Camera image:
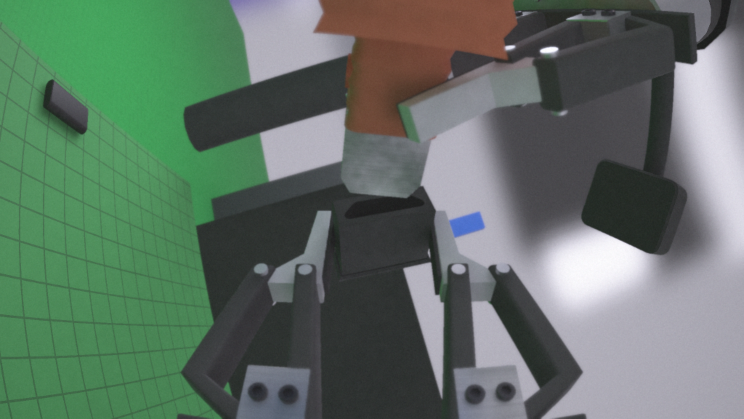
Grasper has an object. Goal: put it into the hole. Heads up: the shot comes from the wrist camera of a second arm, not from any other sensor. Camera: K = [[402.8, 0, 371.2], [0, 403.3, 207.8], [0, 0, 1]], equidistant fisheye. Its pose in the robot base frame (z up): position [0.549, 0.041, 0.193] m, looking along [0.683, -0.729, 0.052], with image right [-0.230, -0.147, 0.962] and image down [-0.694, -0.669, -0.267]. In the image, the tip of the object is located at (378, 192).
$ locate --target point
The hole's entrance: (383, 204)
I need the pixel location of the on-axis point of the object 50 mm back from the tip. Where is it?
(402, 45)
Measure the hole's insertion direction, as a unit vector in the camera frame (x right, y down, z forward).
[-0.02, 0.70, 0.71]
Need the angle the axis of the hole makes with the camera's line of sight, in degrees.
45°
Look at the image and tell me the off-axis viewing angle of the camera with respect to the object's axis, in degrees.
53°
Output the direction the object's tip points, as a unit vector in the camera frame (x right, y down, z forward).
[-0.12, 0.77, 0.63]
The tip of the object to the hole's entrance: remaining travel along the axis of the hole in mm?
9.2 mm
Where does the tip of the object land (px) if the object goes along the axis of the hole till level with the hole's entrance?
(377, 211)
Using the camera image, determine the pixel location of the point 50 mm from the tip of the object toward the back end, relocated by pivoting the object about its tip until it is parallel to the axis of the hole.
(383, 50)
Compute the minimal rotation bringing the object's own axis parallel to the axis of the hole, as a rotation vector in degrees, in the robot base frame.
[-7, -1, 4]
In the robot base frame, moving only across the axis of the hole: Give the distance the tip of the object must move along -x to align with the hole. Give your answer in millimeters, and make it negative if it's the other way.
-2.8
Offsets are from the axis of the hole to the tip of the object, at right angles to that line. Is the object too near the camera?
Yes
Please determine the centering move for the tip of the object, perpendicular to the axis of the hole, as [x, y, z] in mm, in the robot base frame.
[2.8, -0.5, 2.8]
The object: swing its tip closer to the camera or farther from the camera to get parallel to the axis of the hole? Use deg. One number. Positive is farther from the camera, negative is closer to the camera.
6
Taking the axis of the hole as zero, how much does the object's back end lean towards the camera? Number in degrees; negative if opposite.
-6
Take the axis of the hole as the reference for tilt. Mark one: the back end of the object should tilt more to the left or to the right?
left
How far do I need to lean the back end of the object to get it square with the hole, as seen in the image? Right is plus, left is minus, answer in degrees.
-6°
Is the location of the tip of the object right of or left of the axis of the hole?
Left
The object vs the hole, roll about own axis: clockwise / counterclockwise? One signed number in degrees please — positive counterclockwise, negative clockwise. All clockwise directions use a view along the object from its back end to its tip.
-15
